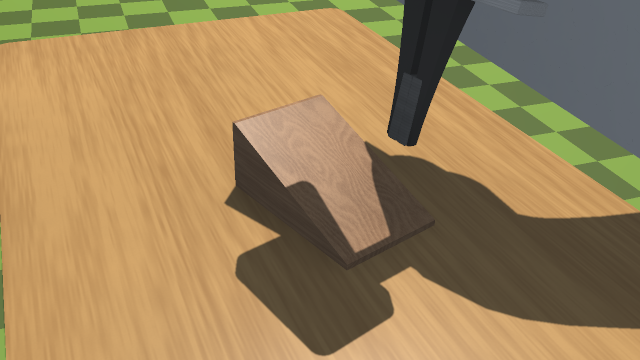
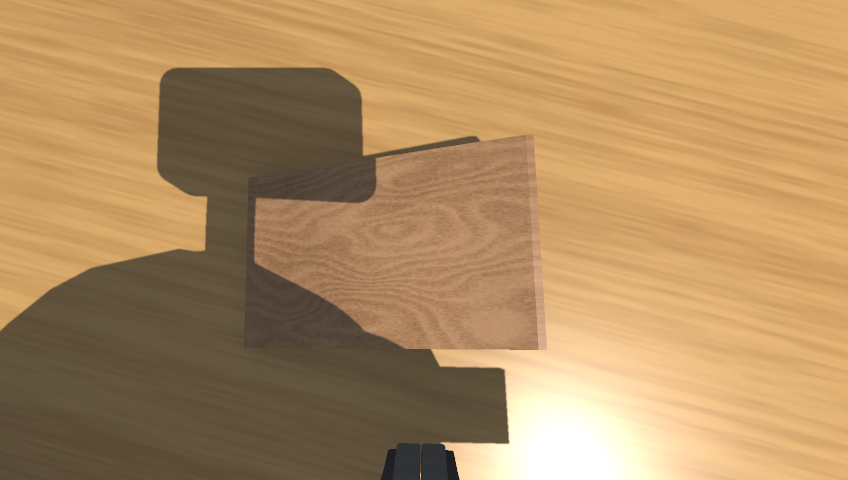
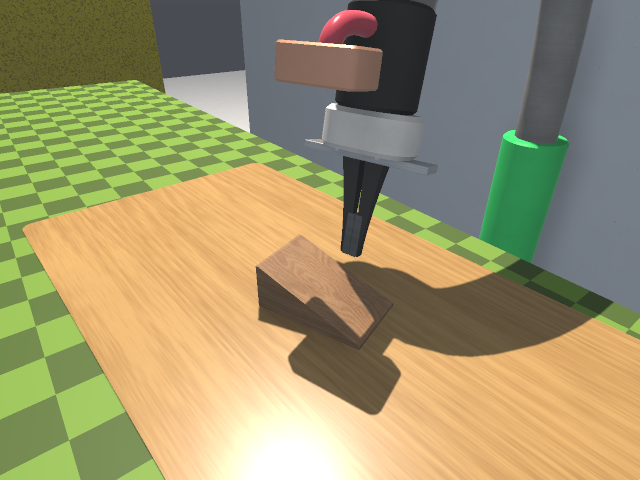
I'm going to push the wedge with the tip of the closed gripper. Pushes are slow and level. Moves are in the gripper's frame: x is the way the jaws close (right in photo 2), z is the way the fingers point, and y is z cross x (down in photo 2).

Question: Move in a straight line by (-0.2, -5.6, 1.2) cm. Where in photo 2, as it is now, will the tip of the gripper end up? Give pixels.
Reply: (418, 253)

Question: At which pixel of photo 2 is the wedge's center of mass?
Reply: (418, 252)

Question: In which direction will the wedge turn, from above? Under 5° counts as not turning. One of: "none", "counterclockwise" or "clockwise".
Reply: none

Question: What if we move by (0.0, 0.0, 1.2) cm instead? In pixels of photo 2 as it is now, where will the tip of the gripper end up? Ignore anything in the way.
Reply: (421, 435)
